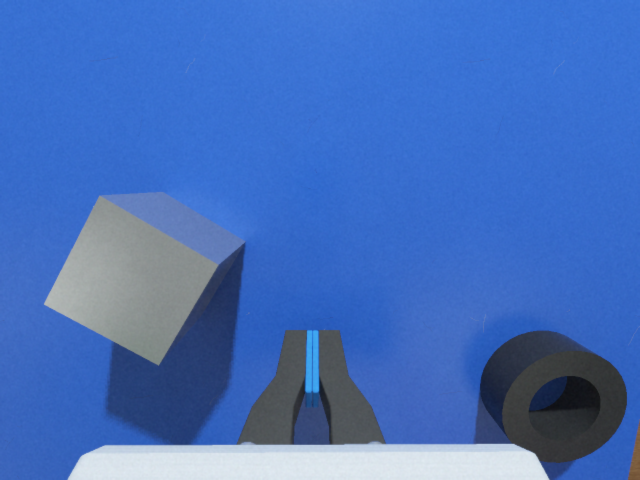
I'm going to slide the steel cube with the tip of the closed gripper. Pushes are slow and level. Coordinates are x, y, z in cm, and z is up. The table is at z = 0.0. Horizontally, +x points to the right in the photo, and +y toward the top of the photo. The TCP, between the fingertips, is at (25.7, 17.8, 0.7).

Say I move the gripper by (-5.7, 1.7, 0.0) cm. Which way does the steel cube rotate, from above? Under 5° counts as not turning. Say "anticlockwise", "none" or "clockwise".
clockwise
